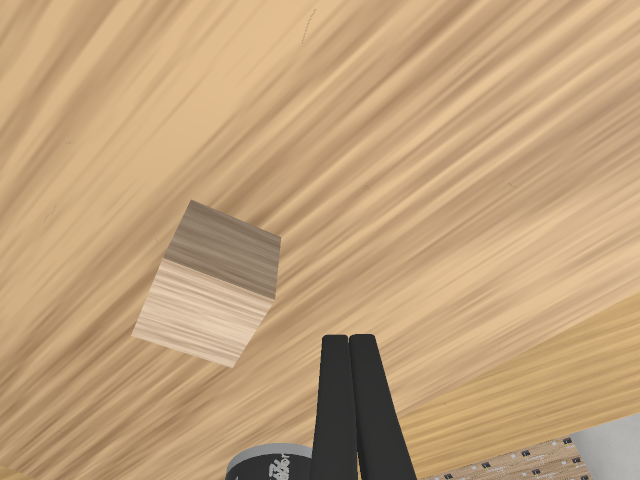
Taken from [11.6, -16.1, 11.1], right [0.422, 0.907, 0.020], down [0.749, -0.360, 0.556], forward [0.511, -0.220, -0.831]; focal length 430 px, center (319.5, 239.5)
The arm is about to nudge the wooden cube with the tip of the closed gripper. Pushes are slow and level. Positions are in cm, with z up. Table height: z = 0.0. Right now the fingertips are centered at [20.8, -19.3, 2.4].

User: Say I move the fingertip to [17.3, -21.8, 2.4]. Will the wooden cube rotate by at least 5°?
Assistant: Yes.

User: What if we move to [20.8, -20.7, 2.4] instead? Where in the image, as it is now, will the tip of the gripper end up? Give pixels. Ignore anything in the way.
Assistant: [304, 364]

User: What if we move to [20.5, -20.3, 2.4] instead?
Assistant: [311, 354]

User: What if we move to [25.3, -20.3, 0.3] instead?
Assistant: [364, 388]

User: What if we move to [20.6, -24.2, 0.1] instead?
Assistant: [216, 338]
